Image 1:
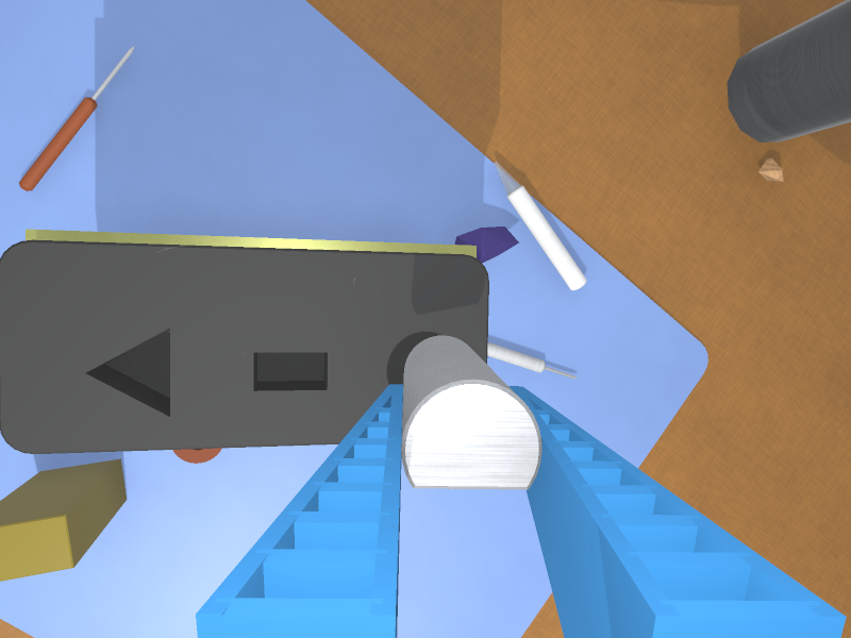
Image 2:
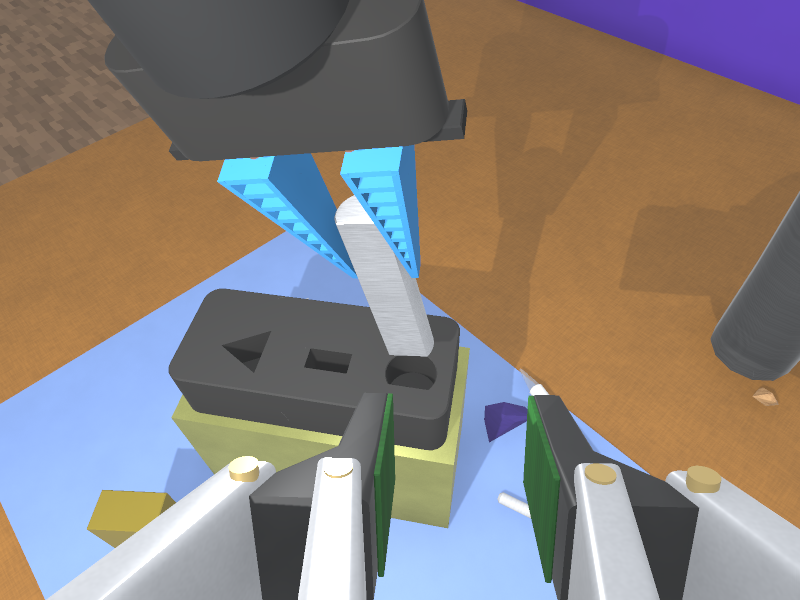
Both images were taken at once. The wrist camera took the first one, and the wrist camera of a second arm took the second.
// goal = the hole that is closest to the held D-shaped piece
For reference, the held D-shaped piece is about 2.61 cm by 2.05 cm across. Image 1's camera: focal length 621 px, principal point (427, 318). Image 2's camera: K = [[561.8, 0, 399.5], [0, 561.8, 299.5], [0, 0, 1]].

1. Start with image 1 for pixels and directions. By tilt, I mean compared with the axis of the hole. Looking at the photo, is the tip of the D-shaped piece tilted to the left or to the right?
To the right.
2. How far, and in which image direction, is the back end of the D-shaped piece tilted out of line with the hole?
10° to the left
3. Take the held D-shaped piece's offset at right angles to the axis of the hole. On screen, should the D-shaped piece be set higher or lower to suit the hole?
lower
